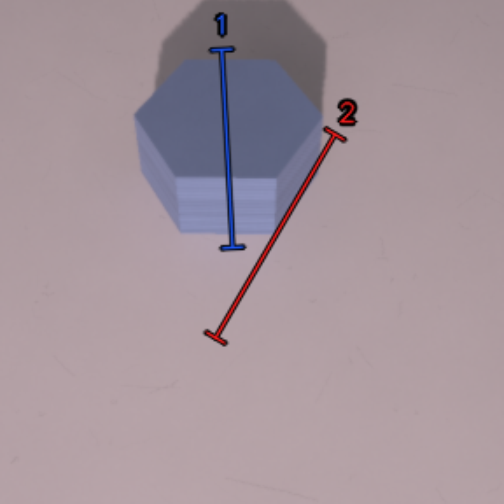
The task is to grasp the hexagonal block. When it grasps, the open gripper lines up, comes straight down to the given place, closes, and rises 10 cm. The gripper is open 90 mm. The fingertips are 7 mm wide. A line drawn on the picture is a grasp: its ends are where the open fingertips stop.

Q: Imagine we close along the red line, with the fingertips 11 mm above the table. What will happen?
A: A finger catches its edge, and pushes it aside.
